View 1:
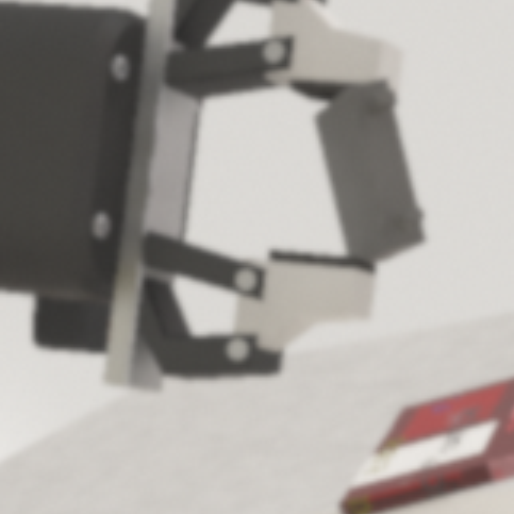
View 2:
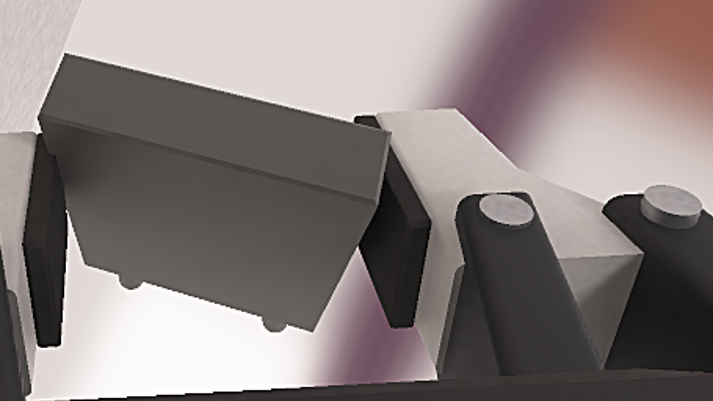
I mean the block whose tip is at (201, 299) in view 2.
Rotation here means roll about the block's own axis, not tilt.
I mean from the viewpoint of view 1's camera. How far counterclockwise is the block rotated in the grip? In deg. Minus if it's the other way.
21

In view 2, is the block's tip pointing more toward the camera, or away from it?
away

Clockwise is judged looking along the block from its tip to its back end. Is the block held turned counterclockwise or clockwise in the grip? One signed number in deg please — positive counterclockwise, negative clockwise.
21
